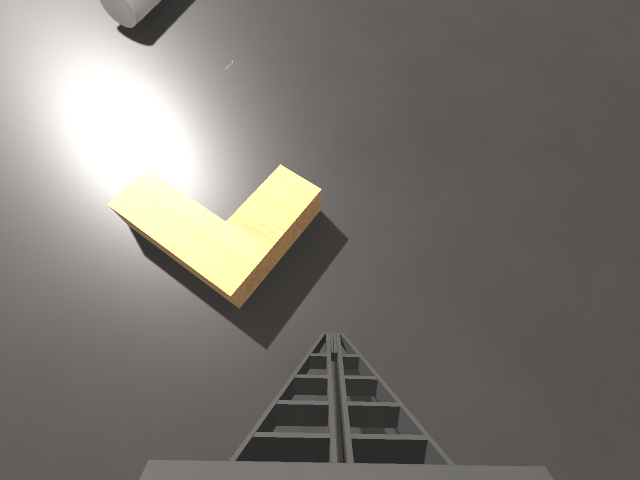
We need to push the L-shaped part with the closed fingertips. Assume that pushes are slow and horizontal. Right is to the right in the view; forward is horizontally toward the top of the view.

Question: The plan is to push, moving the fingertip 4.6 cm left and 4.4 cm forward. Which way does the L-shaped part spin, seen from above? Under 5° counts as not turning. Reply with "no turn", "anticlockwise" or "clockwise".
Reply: no turn
